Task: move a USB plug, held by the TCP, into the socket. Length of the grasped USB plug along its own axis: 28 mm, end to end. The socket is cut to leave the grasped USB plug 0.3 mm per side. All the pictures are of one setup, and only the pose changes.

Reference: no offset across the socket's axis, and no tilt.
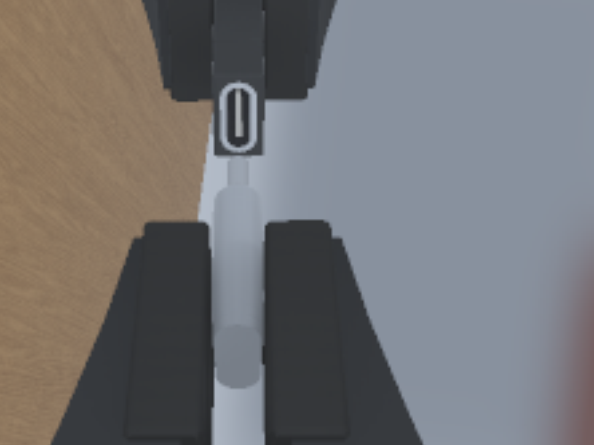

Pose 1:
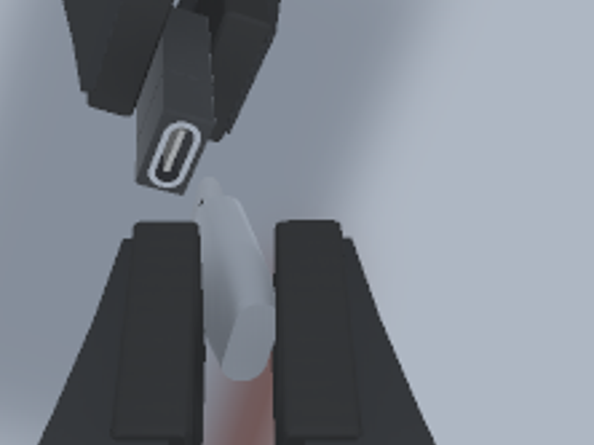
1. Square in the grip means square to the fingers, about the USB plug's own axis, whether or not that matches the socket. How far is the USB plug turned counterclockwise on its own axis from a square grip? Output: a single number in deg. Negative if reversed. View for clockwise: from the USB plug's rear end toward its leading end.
-16
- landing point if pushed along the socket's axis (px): (200, 165)

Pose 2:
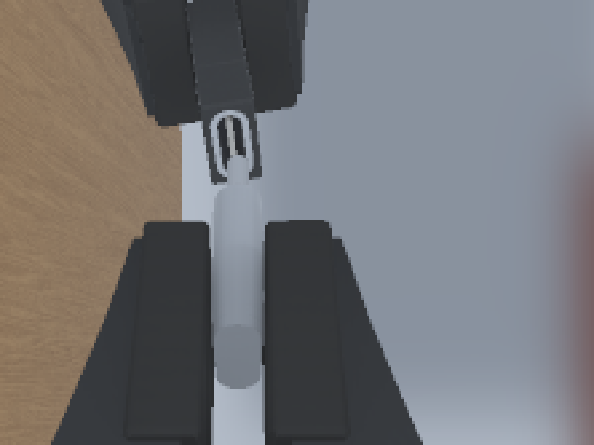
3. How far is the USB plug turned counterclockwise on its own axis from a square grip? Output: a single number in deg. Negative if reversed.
0
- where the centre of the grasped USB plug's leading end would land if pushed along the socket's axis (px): (232, 144)

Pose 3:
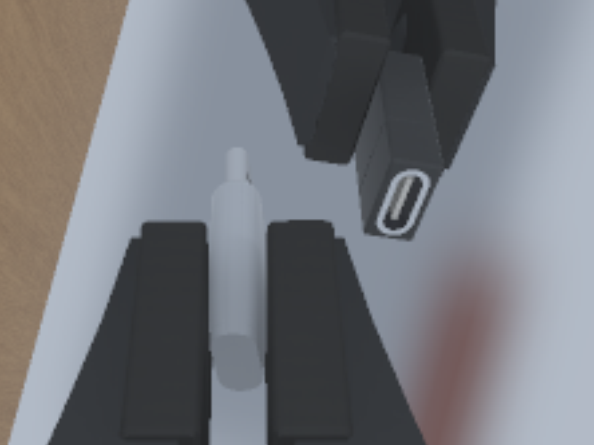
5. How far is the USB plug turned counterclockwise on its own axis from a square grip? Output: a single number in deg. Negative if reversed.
8
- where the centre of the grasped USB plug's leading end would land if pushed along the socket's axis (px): (240, 167)

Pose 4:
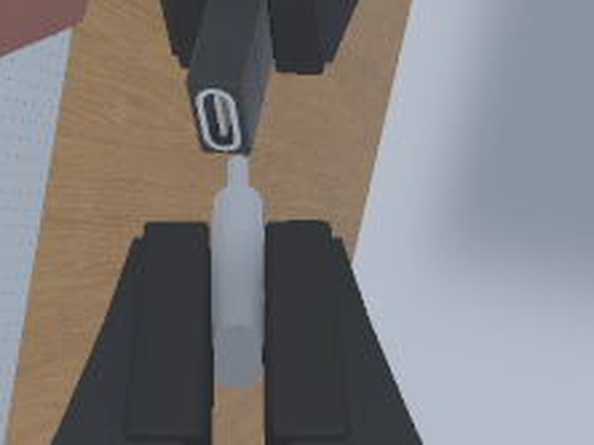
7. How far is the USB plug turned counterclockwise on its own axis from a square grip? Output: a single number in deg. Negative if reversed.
0
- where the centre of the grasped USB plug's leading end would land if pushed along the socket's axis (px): (248, 141)

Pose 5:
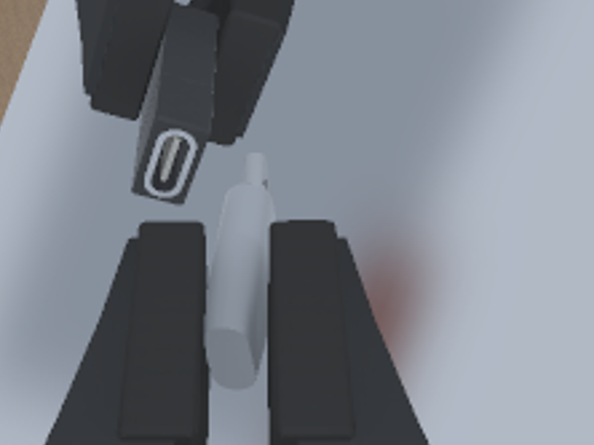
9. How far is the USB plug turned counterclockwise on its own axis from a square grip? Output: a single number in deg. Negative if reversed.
9
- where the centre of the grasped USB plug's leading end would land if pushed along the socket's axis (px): (259, 176)

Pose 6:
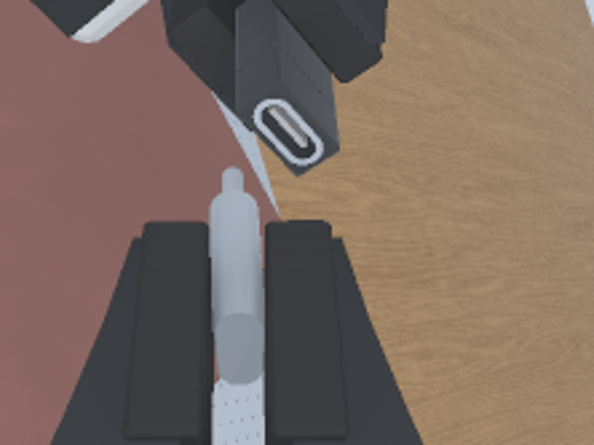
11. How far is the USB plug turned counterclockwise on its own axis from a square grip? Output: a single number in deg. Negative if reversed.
1
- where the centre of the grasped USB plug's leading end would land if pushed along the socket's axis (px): (233, 180)

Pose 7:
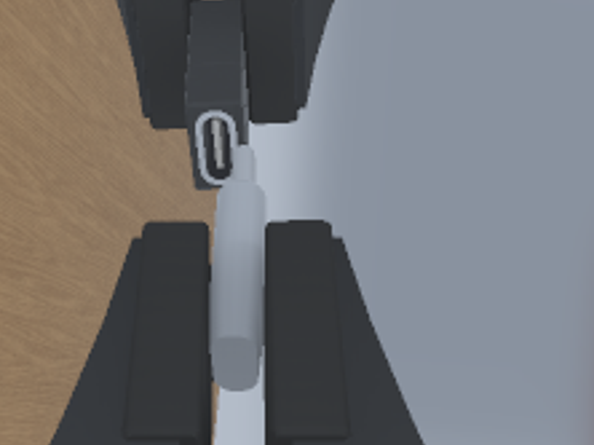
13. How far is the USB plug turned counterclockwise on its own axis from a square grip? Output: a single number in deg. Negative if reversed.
2
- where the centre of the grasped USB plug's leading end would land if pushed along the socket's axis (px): (245, 162)
